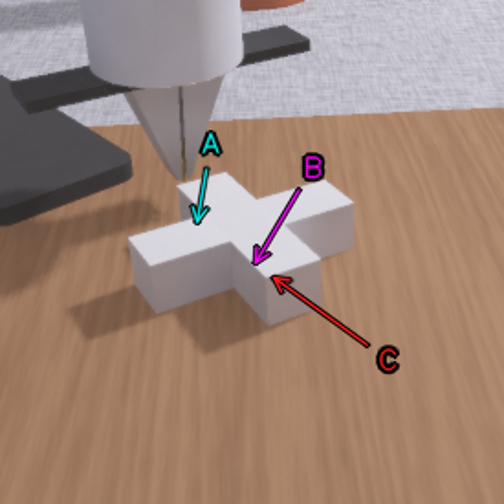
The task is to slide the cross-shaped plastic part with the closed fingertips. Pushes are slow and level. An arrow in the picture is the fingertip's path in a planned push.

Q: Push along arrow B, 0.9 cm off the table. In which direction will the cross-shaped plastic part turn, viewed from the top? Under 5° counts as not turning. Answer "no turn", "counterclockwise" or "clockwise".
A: clockwise
